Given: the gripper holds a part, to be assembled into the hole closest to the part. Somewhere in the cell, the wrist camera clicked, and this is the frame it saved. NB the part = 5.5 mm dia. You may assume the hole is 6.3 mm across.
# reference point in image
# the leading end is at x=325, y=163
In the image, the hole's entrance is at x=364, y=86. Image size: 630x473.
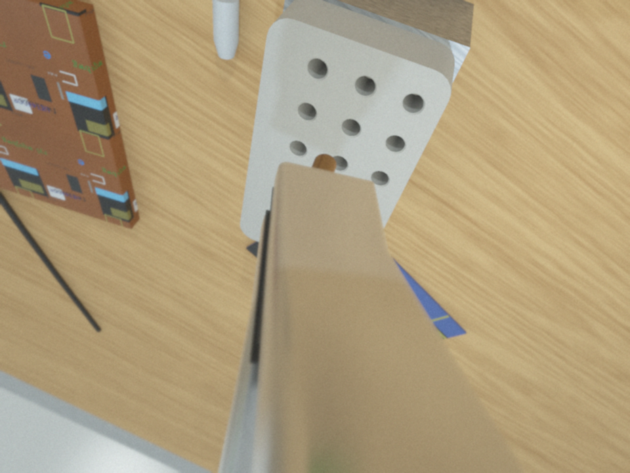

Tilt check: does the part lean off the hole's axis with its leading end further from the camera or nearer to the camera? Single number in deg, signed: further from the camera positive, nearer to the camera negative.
6

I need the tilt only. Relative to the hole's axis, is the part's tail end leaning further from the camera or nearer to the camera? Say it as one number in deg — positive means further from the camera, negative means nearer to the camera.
-6

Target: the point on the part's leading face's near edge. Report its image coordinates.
x=328, y=154

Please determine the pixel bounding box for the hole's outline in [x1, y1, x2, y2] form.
[354, 76, 375, 96]

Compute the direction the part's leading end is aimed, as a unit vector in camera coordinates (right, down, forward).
[0.19, -0.64, 0.75]

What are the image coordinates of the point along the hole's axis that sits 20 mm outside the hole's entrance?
x=350, y=121

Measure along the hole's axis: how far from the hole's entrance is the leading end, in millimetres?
41 mm

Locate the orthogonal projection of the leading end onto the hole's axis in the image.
x=331, y=166

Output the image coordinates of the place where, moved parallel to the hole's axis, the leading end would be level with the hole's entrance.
x=359, y=84
